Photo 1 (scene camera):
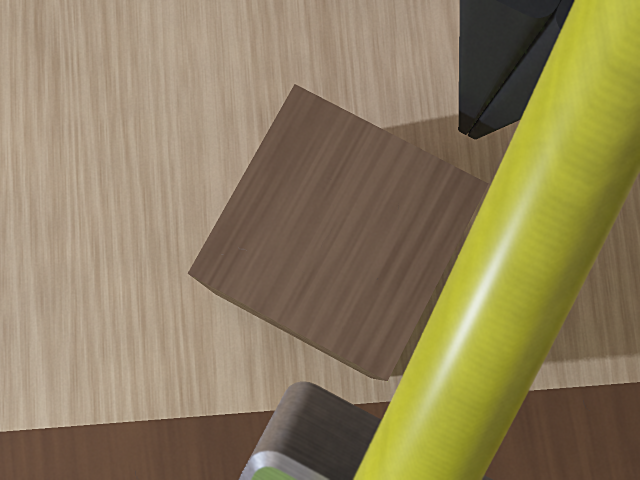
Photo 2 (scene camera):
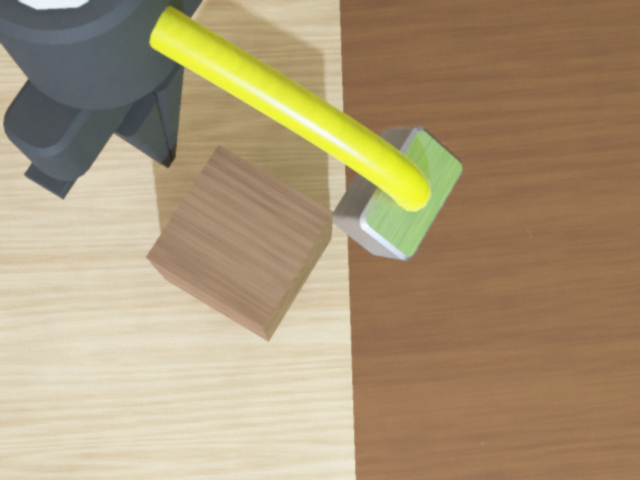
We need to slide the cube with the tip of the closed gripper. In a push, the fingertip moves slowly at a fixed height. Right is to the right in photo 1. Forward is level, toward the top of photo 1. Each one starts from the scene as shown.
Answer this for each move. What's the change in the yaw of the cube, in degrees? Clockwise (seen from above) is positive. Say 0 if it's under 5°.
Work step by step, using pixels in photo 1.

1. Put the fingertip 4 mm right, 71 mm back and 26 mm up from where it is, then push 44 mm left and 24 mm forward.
Center of mass: (336, 245)
Path: (507, 330) to (360, 253)
The line of the push goes through the center of mass.
That leaves almost no lever to turn it.
Answer: 0

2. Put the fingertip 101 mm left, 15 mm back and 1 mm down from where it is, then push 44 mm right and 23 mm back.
Center of mass: (336, 245)
Path: (180, 172) to (307, 239)
The line of the push goes through the center of mass.
That leaves almost no lever to turn it.
Answer: 0

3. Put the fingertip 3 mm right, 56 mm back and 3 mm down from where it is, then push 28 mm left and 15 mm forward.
Center of mass: (336, 245)
Path: (481, 291) to (398, 248)
Looking along the push, its line passes 13 mm right of the center of mass.
Pushing on the right turns it counterclockwise.
Answer: -8

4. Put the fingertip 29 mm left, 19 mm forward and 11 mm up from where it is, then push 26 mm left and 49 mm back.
Center of mass: (336, 245)
Path: (389, 65) to (311, 208)
Looking along the push, its line passes 14 mm right of the center of mass.
Pushing on the right turns it counterclockwise.
Answer: -11

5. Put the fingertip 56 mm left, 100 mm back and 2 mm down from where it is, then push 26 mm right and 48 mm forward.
Center of mass: (336, 245)
Path: (307, 424) to (382, 279)
Looking along the push, its line passes 18 mm right of the center of mass.
Pushing on the right turns it counterclockwise.
Answer: -24
